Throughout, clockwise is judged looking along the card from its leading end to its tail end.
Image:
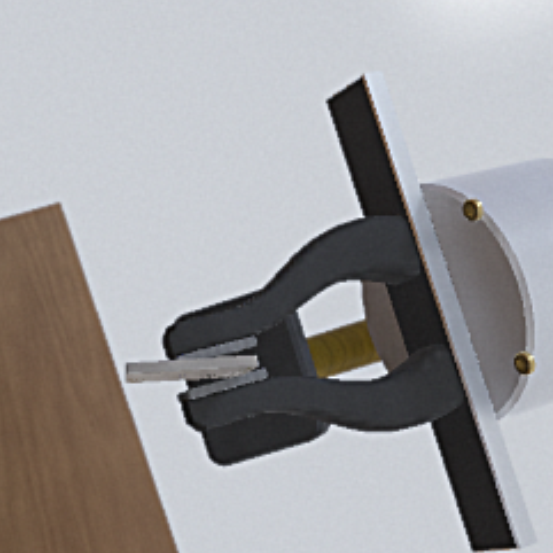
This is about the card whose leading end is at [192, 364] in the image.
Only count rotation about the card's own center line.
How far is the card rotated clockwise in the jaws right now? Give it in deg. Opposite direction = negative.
13

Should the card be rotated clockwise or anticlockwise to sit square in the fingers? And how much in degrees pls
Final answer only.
Anticlockwise, 13 deg
